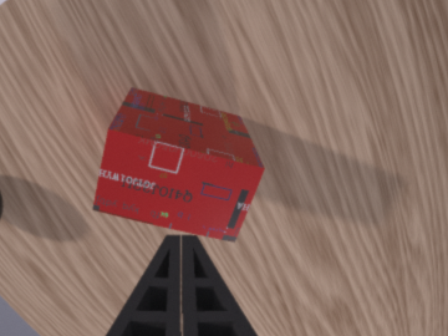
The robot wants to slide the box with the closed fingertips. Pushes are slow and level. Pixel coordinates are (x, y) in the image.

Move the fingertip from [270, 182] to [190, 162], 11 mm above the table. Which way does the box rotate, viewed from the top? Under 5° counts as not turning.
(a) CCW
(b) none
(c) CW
c
